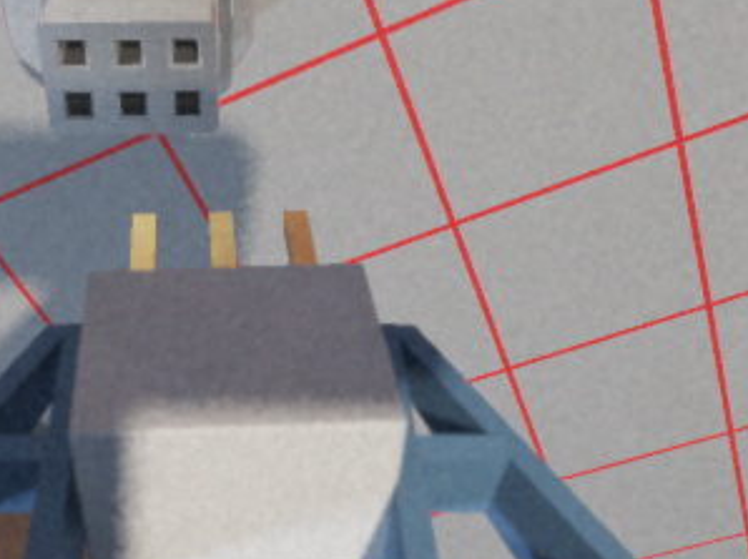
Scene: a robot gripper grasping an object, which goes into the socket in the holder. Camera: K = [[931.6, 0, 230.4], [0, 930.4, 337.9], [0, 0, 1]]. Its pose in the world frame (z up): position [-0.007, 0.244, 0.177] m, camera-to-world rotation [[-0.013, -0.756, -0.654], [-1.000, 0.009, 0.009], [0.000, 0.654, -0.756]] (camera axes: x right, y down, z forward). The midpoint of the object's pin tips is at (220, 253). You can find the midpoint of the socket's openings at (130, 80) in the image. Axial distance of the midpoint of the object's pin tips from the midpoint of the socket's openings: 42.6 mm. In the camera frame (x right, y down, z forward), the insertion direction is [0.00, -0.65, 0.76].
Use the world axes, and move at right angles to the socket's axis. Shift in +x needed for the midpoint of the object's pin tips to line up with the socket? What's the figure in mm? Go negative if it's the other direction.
0
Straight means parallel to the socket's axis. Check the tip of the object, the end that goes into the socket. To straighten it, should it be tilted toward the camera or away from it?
Toward the camera
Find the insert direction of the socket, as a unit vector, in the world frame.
[0.00, 0.00, -1.00]
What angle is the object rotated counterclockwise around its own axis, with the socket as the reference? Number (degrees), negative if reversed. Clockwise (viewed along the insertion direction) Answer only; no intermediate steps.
-1
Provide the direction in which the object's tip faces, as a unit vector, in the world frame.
[-0.04, 0.05, -1.00]
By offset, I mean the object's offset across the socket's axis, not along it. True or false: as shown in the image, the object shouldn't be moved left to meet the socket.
False
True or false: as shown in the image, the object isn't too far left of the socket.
True
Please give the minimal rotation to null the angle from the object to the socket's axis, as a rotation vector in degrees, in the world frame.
[-3, -2, 0]
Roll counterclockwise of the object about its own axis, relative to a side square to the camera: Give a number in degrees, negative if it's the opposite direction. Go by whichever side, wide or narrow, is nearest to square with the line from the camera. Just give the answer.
-3
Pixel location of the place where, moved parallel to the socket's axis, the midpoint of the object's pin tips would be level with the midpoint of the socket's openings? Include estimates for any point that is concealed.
(223, 80)
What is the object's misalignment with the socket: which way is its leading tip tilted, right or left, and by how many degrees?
Left, 3 degrees
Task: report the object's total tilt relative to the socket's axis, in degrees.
4°
